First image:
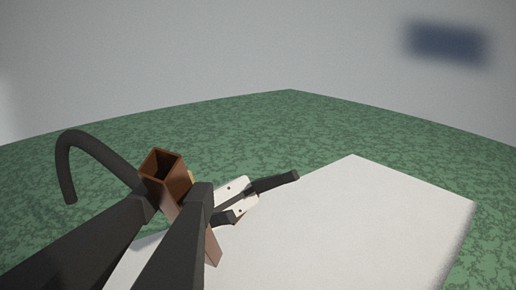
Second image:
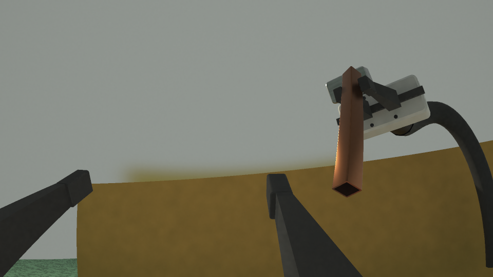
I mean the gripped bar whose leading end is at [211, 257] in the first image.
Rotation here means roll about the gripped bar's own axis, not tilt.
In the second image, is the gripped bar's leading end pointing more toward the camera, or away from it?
toward

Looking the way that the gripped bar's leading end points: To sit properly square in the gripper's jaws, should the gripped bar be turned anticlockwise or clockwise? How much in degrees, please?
anticlockwise, 19.6 degrees
